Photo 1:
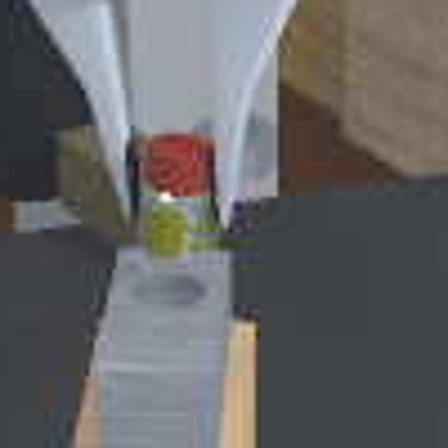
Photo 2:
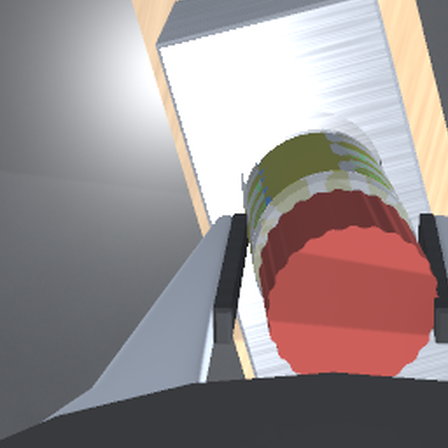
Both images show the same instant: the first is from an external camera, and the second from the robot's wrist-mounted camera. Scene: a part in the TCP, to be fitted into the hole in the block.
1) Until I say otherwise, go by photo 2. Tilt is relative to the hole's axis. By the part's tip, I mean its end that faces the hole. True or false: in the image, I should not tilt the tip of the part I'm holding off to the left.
True

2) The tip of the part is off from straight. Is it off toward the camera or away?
away

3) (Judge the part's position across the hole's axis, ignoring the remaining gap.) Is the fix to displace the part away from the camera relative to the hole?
Yes
